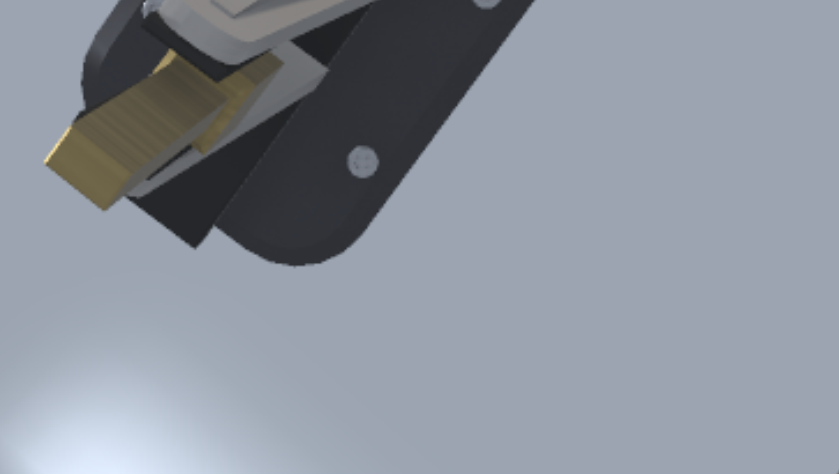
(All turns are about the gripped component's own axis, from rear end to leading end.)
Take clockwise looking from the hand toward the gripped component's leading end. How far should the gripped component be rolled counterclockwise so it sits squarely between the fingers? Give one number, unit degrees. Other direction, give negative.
-2
